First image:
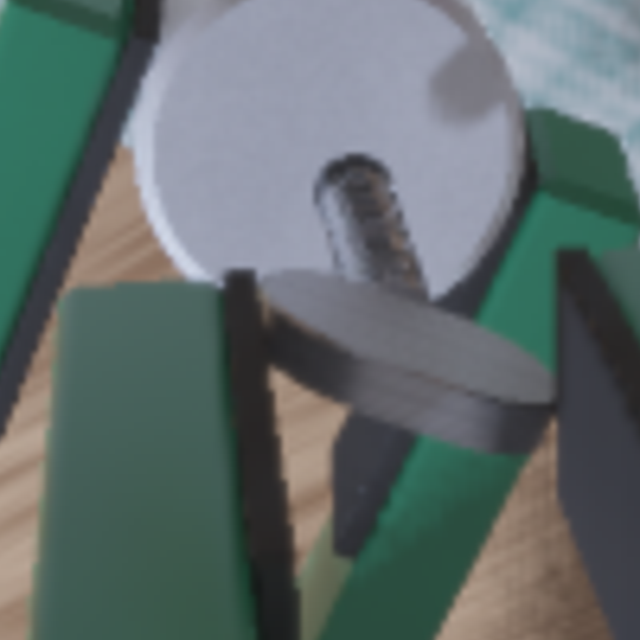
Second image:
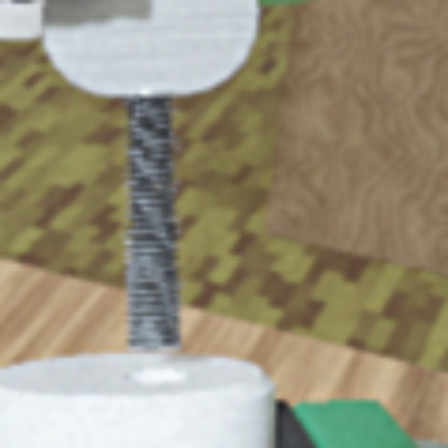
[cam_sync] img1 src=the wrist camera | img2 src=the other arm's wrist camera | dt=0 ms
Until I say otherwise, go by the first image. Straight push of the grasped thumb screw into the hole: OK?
Yes. It's lined up and straight, so guide it straight in.
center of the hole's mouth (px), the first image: [354, 193]
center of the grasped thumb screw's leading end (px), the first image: [358, 204]
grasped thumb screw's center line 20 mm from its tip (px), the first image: [384, 292]
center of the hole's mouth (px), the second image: [154, 376]
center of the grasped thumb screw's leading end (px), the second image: [154, 348]
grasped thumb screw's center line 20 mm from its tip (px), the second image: [150, 147]
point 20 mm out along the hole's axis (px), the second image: [150, 177]
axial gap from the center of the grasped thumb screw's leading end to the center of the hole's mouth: 3 mm
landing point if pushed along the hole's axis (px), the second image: [155, 376]
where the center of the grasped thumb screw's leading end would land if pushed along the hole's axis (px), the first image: [355, 193]
